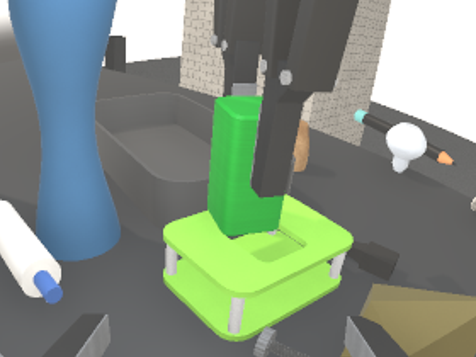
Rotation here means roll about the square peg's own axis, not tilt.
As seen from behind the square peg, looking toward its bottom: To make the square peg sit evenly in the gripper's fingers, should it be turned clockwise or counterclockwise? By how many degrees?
0°
